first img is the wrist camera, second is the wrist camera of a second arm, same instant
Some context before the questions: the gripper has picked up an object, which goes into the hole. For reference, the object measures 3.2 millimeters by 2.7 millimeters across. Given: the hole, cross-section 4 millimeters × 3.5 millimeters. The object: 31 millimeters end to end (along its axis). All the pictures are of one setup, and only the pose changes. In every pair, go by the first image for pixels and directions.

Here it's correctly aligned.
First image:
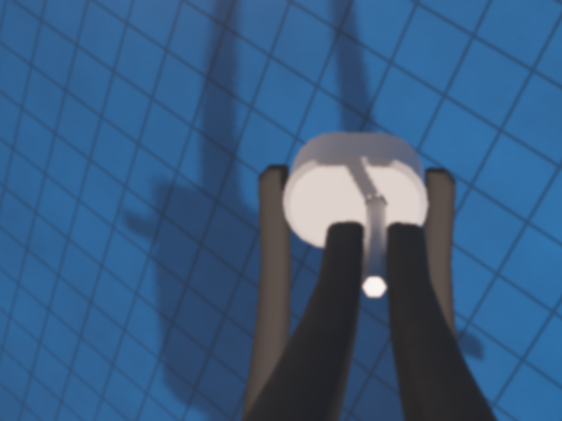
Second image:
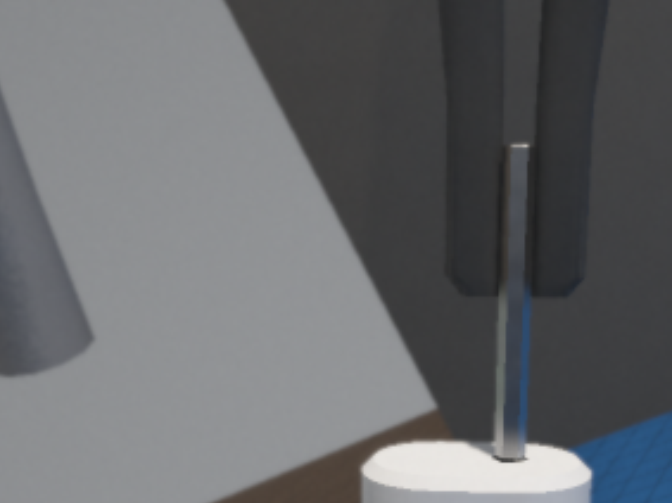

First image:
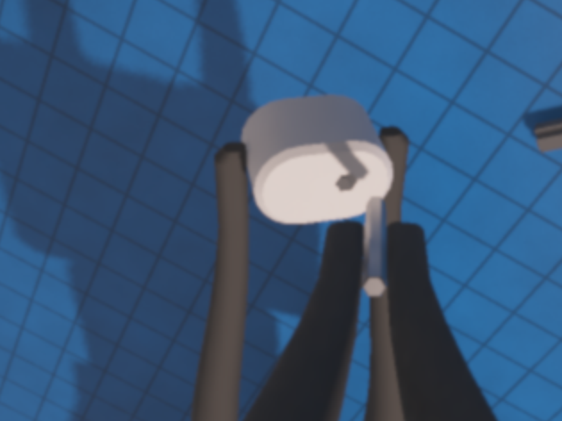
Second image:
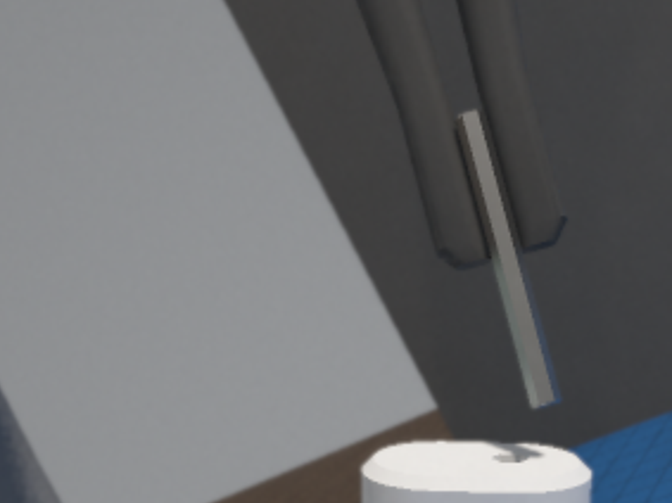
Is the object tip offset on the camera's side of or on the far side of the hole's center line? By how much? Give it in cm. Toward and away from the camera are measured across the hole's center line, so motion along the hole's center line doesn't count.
0.18 cm to the far side

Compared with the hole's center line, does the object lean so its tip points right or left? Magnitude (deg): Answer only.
8.7° right
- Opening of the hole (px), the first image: [346, 182]

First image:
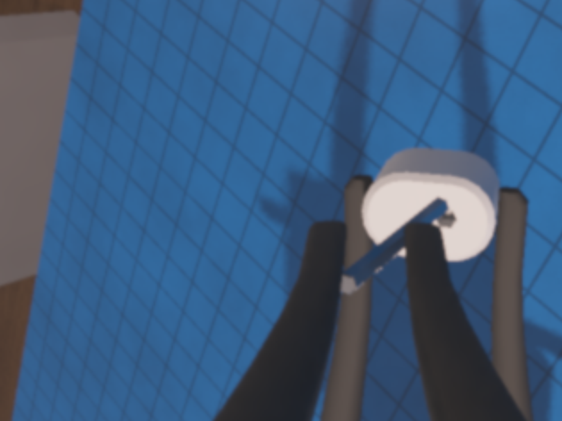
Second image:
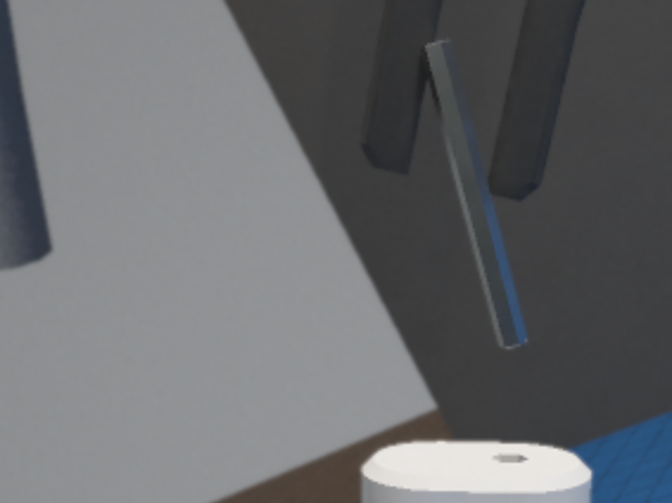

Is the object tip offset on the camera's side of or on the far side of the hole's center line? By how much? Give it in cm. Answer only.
0.64 cm to the camera's side

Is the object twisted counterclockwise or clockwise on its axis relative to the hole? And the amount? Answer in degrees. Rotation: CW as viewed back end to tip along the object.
8.2° clockwise

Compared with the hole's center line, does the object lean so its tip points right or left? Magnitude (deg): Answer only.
15.3° right
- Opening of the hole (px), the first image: [446, 218]

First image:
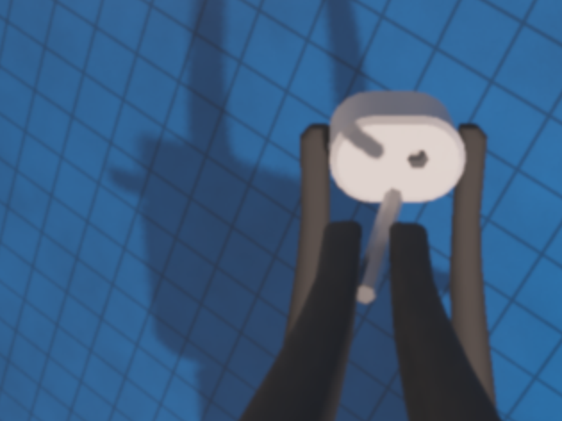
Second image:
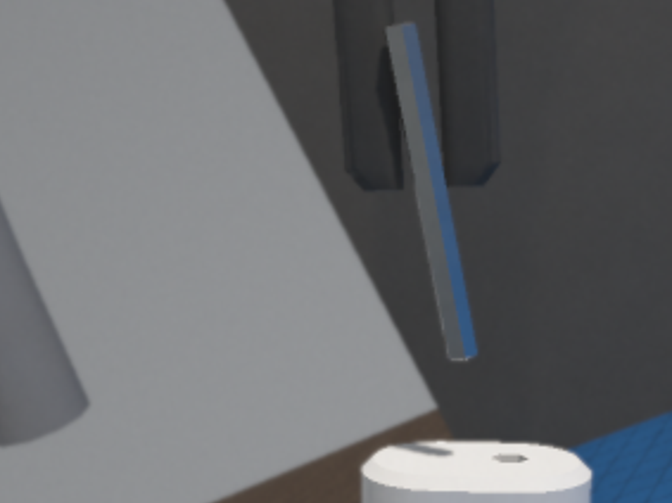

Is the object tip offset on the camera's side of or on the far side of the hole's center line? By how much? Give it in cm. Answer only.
0.09 cm to the far side

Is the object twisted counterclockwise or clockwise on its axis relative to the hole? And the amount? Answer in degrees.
18.4° clockwise

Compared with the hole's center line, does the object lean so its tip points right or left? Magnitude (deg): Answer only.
11.8° right
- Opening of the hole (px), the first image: [418, 159]

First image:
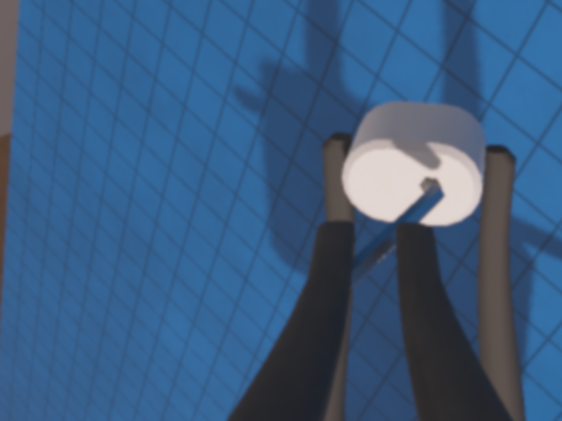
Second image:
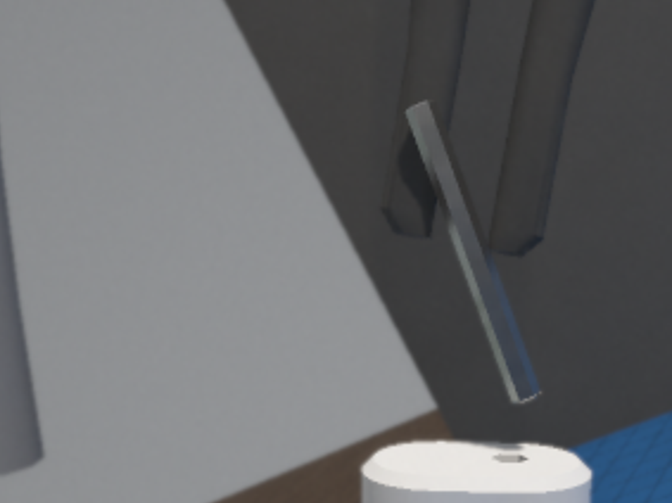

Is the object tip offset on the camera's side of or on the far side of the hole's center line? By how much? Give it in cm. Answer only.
0.26 cm to the camera's side

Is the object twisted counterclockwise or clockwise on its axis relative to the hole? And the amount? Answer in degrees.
1.4° counterclockwise

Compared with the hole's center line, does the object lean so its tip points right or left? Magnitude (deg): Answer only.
21.4° right
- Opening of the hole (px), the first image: [430, 186]
